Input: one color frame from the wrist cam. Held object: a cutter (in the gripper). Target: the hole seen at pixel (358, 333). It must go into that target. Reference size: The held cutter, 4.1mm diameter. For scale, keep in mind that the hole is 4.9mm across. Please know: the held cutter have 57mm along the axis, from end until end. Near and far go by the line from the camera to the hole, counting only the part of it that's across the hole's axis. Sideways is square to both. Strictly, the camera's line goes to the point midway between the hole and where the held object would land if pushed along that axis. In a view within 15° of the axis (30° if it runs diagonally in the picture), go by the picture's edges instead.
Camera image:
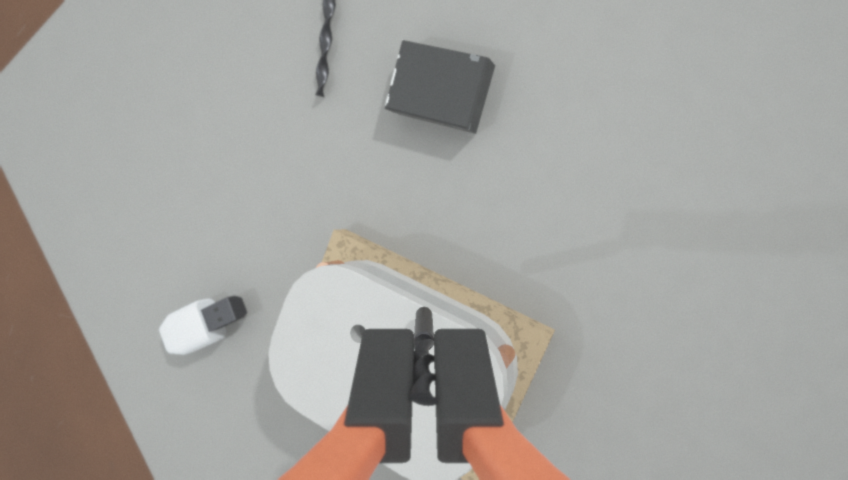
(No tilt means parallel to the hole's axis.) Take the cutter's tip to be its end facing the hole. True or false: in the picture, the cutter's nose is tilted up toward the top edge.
True

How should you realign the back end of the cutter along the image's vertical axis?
Tilt it up

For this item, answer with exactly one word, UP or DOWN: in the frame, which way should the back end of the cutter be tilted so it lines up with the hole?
UP

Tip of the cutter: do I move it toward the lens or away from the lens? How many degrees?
Toward the lens, 17°

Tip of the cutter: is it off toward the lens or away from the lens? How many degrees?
Away from the lens, 17°

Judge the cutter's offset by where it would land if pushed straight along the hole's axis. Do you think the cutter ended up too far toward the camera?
Yes

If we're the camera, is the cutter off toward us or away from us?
toward us

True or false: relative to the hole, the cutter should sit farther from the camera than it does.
True
